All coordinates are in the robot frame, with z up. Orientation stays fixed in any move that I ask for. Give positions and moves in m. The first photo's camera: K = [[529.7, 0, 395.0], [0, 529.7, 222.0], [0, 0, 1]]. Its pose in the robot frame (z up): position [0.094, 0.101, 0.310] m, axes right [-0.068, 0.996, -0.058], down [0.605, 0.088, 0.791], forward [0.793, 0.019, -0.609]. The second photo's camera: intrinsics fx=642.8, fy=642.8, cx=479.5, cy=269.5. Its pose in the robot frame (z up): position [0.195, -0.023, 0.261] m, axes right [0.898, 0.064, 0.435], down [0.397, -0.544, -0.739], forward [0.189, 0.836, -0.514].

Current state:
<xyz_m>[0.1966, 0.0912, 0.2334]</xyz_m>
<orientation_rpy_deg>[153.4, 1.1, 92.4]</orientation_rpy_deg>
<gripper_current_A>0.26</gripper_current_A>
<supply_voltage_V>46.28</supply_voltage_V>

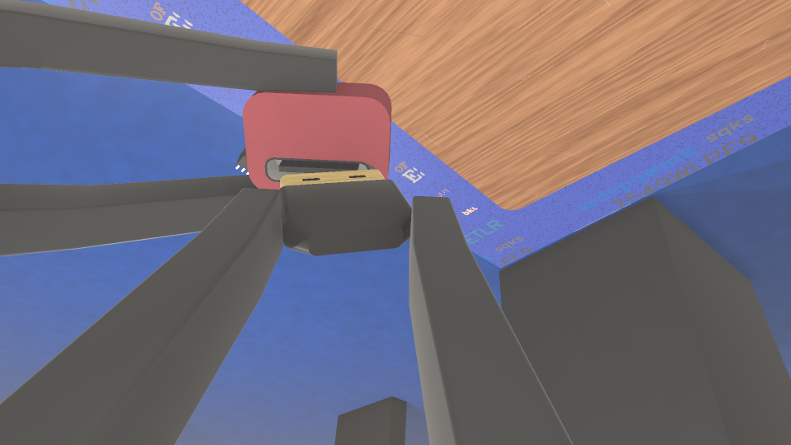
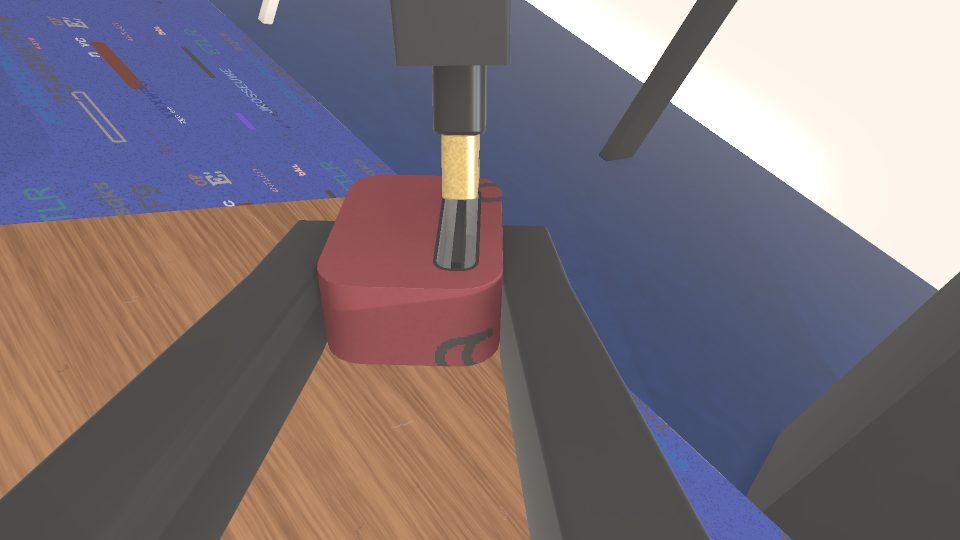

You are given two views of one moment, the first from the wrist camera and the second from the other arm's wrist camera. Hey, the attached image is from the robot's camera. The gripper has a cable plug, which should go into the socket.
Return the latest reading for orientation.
[153.4, 1.1, 92.4]
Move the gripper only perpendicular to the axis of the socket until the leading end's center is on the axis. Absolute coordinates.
[0.1964, 0.0862, 0.2333]
